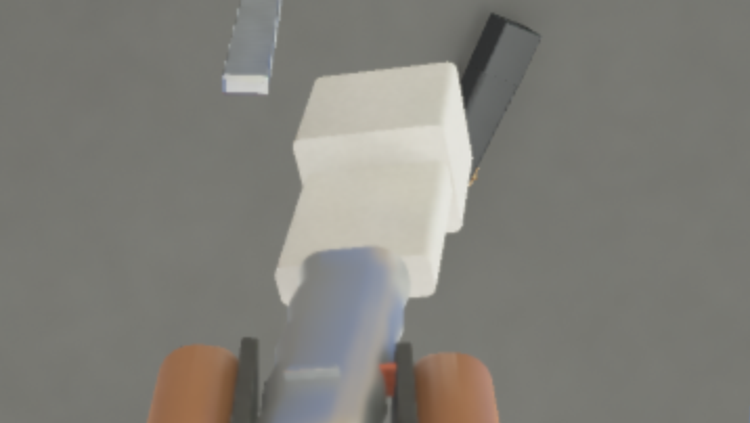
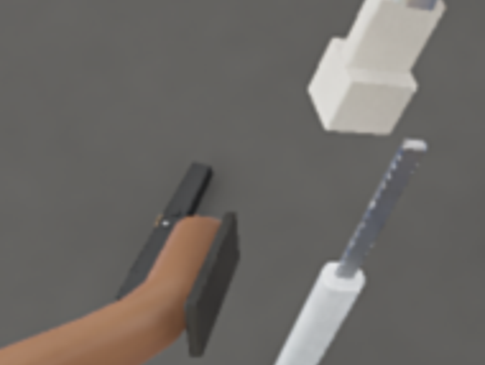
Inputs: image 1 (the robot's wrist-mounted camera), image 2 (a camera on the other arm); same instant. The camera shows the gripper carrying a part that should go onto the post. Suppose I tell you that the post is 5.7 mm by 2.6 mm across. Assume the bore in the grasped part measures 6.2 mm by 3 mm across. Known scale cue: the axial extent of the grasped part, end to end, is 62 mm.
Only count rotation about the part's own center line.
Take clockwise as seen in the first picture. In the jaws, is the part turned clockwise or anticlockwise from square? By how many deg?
Anticlockwise, 13.5 degrees
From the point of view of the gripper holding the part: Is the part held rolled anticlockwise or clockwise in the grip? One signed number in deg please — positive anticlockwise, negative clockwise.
13.5
